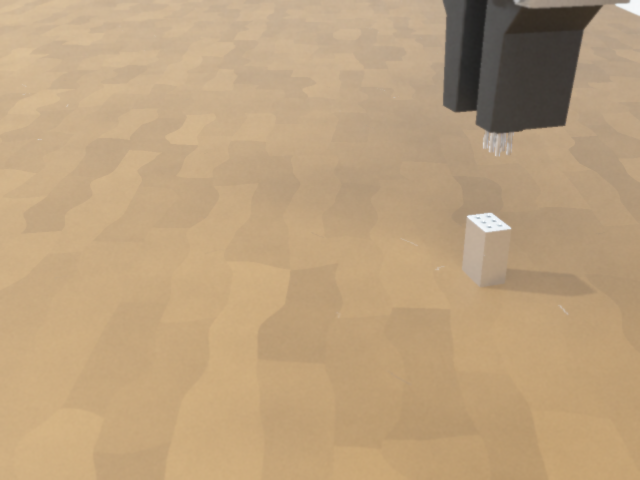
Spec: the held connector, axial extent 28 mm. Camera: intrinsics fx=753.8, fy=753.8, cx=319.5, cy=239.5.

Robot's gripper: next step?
It's lined up and straight, so slide it straight in.
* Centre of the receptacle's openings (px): (488, 221)
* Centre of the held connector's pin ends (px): (496, 151)
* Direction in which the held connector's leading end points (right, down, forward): [0.00, 0.90, 0.43]
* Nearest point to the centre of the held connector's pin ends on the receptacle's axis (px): (496, 151)
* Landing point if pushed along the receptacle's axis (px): (489, 221)
